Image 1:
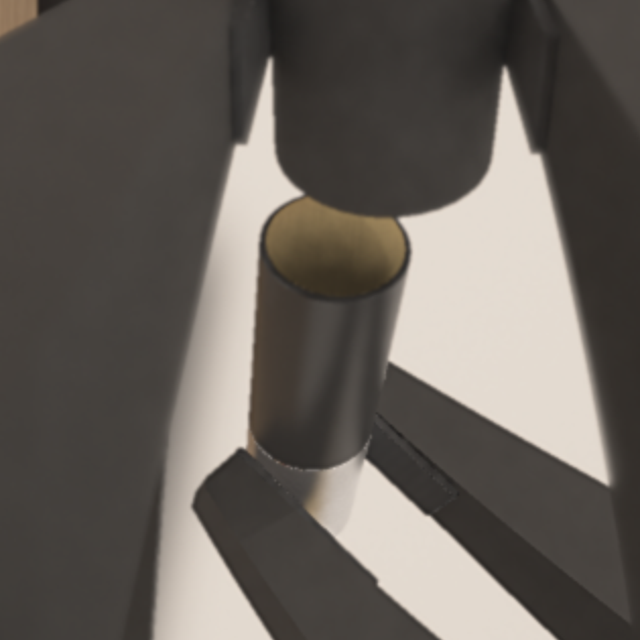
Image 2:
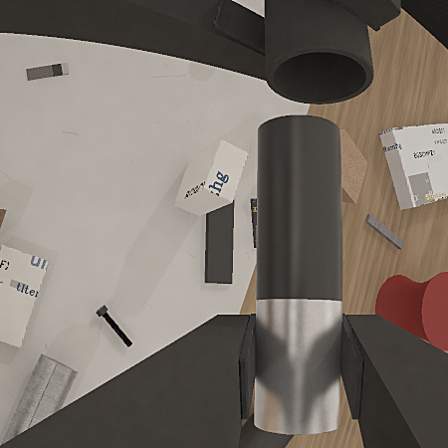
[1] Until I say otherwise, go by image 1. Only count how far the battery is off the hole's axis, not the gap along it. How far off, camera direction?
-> 2.6 mm too close to the camera.
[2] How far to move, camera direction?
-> 2.6 mm away from the camera.
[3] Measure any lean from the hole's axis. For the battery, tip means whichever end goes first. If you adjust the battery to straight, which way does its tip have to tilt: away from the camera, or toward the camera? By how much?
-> Away from the camera, 2 degrees
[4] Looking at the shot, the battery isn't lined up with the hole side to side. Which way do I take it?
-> Right
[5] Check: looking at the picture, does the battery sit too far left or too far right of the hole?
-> Too far left
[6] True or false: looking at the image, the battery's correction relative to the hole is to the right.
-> True
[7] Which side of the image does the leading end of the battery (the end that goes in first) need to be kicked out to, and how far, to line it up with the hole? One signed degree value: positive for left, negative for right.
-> 5°
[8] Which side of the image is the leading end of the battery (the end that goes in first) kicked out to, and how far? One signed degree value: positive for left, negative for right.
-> -5°
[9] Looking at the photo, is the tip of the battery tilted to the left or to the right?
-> To the right.
